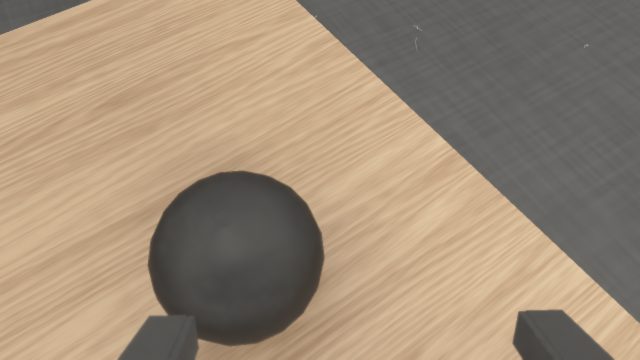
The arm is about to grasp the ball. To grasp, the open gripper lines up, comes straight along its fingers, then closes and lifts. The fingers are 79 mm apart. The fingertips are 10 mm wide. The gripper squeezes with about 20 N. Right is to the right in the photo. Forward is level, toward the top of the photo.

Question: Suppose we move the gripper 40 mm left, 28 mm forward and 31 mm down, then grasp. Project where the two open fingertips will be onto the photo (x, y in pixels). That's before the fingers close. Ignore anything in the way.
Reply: (115, 263) and (343, 260)

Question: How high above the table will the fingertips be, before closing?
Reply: 29 mm

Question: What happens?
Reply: It's held firmly, and lifts cleanly.

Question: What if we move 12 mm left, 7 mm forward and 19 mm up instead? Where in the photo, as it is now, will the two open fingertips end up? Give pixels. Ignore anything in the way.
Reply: (122, 280) and (487, 275)

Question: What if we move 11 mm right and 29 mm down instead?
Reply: (256, 349) and (510, 345)

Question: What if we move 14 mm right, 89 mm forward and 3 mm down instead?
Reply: (273, 76) and (490, 75)

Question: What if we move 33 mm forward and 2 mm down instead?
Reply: (216, 214) and (484, 210)
